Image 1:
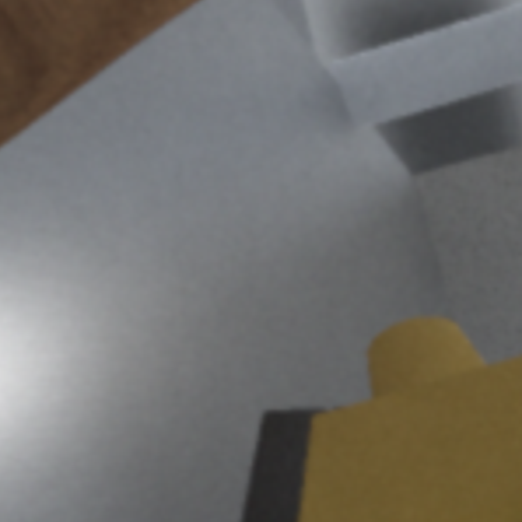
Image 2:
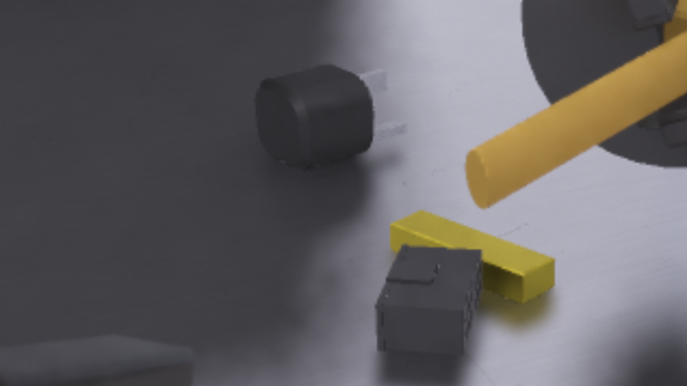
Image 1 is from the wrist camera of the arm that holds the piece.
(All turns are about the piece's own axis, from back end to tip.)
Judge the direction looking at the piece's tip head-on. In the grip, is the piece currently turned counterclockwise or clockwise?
Clockwise
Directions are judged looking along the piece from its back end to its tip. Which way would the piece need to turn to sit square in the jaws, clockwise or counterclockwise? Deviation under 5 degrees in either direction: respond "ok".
Clockwise
